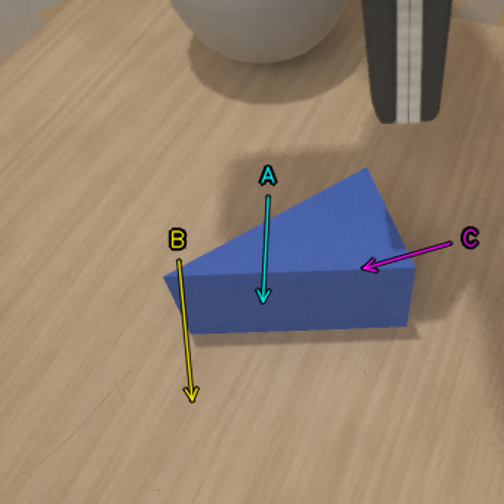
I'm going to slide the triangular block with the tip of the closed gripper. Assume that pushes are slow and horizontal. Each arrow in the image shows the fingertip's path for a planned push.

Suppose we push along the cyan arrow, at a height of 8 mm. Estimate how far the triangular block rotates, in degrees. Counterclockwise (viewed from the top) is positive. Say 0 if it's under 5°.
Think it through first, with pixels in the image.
The push goes from (268, 196) to (263, 301).
In the image, it goes mostly down.
The center of mass is at (320, 267). Projected to the push's height, it's at (321, 282).
The push's line passes left of the center of mass.
Pushing down, left of the center of mass, turns it counterclockwise.
Answer: 31
